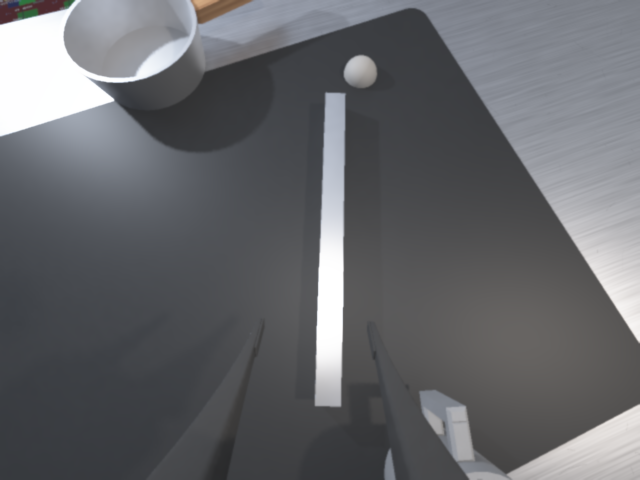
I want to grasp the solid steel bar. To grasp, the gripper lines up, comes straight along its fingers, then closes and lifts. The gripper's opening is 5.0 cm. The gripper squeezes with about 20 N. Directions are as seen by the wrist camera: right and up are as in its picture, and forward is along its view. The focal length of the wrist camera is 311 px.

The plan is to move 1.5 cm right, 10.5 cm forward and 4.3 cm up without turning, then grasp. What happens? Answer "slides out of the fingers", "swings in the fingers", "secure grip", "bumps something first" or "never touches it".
never touches it

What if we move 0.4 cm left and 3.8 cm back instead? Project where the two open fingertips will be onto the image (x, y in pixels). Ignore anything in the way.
[234, 349] and [371, 353]

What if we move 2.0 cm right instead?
[306, 322] and [408, 324]
